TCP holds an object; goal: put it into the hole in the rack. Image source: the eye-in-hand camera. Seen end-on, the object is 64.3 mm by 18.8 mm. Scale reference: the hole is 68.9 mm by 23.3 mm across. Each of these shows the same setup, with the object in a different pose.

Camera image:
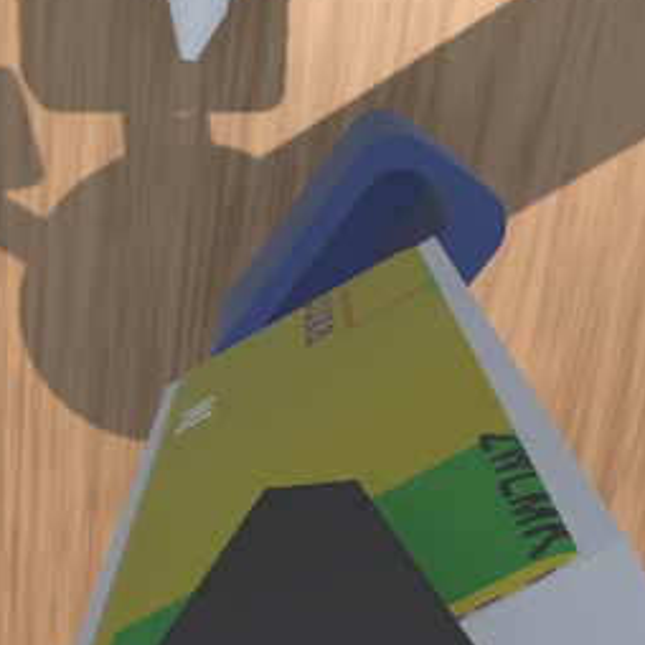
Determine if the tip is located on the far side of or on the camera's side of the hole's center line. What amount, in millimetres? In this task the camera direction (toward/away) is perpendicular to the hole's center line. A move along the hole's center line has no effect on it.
camera's side, 5.2 mm
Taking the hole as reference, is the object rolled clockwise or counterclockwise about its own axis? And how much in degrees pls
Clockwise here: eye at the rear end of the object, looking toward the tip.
clockwise, 24 degrees
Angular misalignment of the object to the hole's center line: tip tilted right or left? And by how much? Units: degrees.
0 degrees
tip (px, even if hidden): (316, 347)

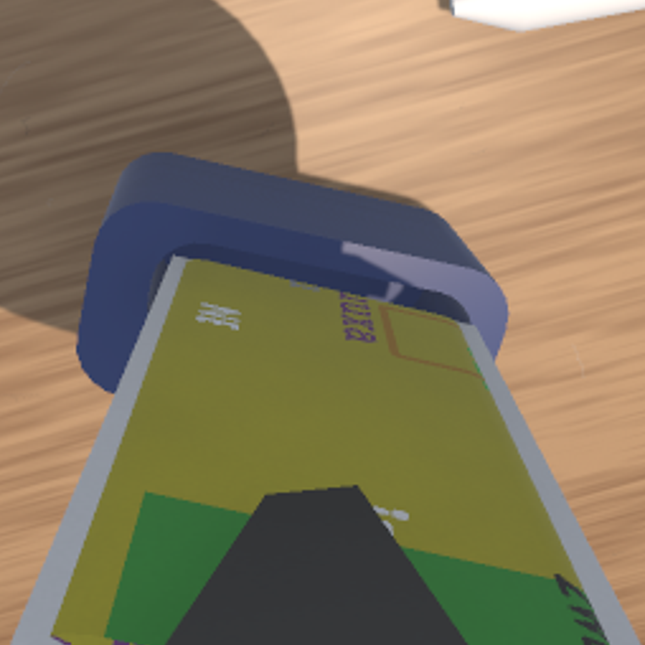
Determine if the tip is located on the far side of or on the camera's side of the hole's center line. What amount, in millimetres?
camera's side, 0.1 mm
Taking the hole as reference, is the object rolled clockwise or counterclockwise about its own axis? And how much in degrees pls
0 degrees
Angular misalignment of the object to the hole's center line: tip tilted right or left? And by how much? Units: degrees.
right, 4 degrees
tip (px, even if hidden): (313, 328)

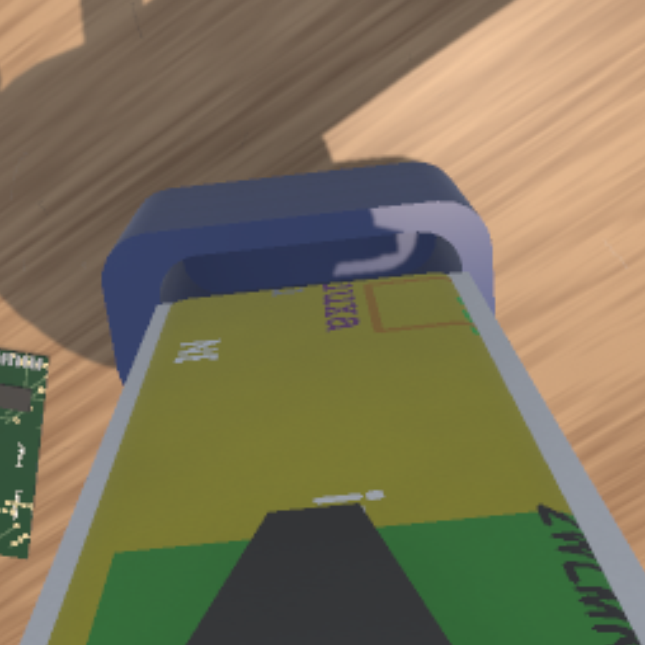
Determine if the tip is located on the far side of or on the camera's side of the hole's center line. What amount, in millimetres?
0.0 mm
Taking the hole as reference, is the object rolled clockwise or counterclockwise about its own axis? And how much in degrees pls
0 degrees
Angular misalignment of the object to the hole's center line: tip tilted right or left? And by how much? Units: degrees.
0 degrees
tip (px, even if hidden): (313, 327)

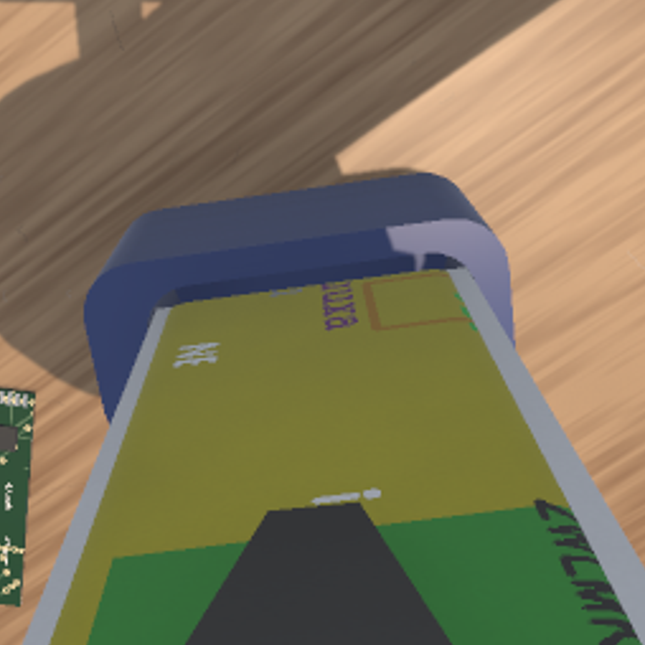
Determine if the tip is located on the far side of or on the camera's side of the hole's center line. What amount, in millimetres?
0.0 mm
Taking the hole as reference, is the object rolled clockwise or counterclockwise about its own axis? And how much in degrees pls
0 degrees
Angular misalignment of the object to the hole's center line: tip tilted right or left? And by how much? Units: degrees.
0 degrees
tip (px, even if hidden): (313, 327)

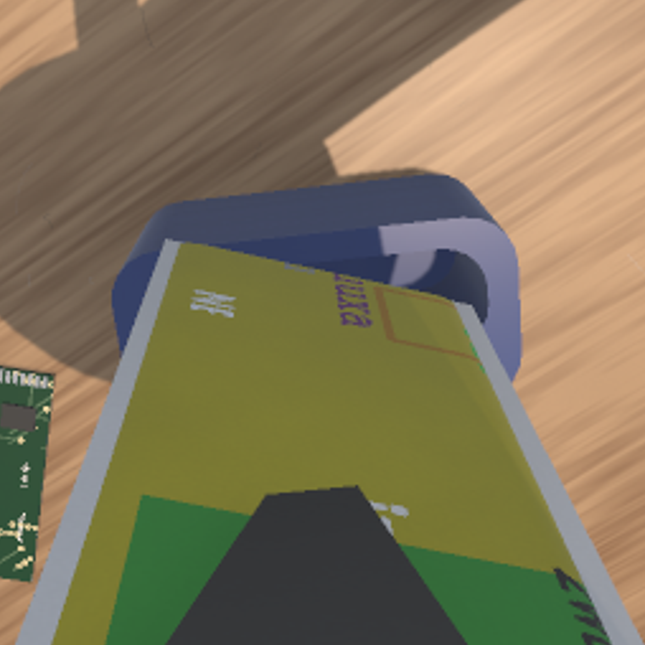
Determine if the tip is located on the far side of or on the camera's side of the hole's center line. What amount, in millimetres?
camera's side, 5.5 mm
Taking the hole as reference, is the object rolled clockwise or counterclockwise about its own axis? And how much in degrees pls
clockwise, 19 degrees
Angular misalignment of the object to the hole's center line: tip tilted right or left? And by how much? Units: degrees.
0 degrees
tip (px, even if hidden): (308, 310)

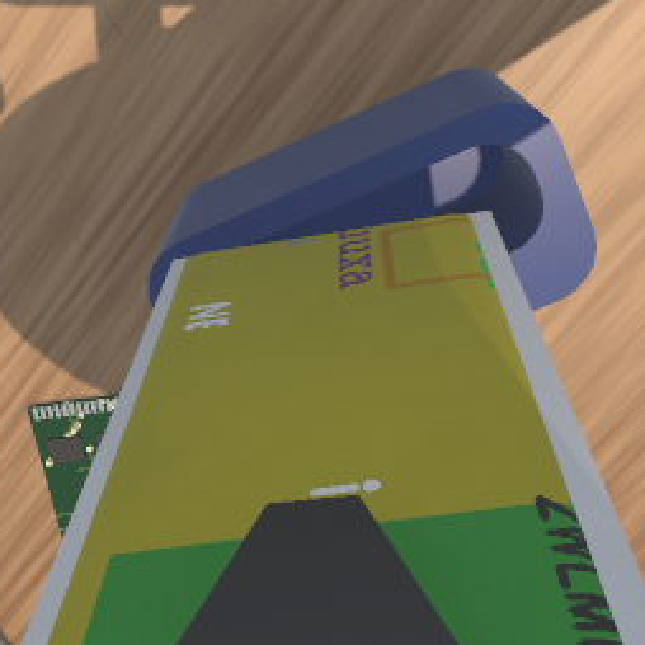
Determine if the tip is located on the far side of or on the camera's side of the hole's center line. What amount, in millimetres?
far side, 2.9 mm
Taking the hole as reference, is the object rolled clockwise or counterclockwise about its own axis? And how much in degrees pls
clockwise, 14 degrees
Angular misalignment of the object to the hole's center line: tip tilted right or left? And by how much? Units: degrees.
right, 2 degrees
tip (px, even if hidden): (332, 274)

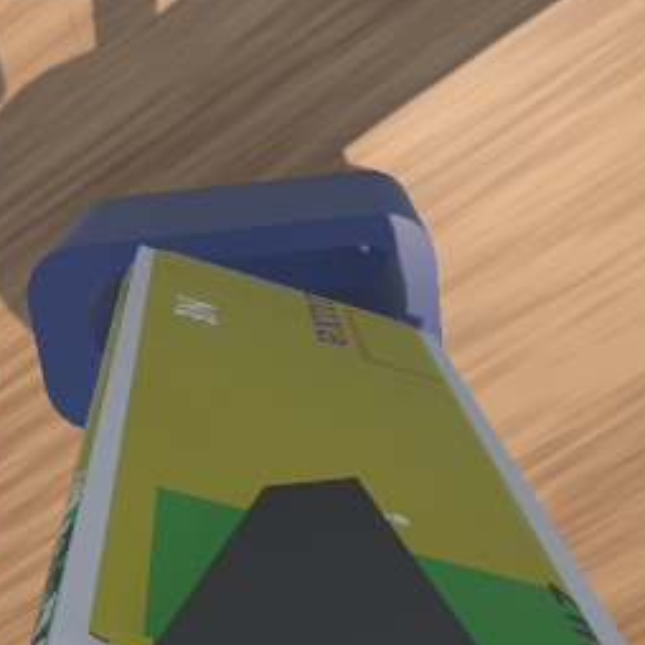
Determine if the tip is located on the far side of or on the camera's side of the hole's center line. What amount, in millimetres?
camera's side, 0.7 mm
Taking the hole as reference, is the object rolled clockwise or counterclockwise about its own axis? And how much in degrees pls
clockwise, 26 degrees
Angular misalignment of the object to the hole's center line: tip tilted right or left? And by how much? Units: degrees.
left, 5 degrees
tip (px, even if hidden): (275, 327)

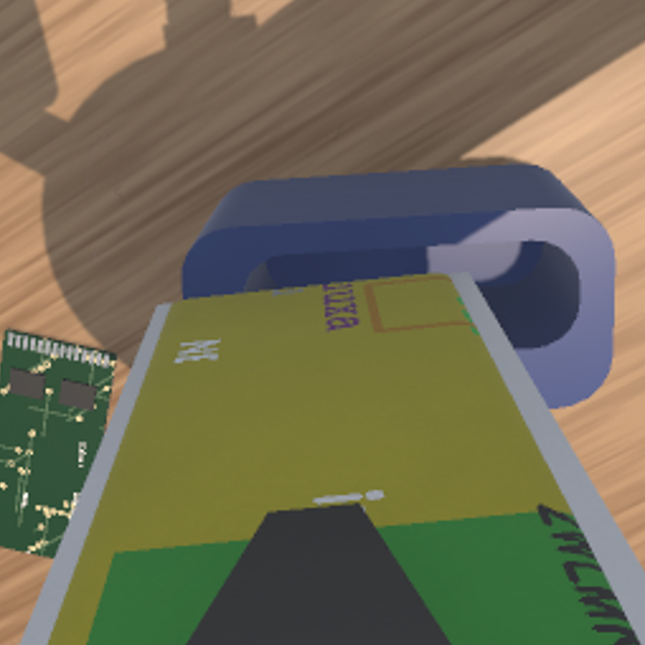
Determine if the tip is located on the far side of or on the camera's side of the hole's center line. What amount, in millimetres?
far side, 4.4 mm
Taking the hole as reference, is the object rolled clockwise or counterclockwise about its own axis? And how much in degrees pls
counterclockwise, 2 degrees
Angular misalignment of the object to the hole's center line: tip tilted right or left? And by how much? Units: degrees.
left, 4 degrees
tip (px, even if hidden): (313, 327)
